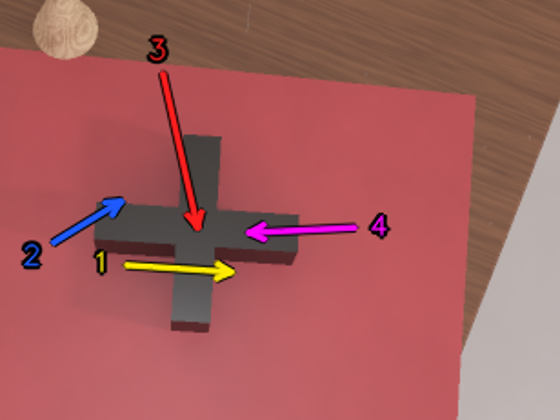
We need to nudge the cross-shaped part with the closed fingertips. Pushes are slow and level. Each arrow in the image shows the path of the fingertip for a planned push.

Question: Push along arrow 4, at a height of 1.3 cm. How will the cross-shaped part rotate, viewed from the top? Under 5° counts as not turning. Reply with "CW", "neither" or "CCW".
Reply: neither
